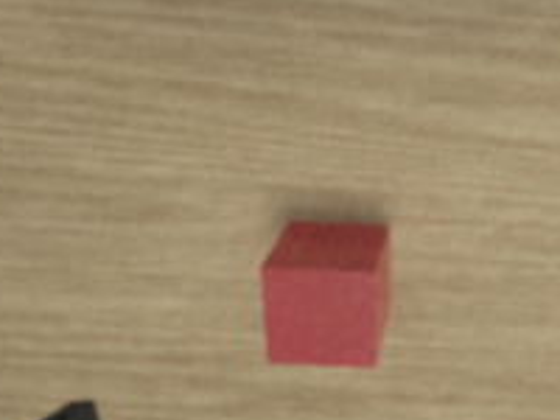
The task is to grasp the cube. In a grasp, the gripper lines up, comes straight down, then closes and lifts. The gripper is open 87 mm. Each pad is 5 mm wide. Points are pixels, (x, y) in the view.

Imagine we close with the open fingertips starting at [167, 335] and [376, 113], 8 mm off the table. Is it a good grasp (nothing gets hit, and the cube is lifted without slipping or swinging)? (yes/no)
no
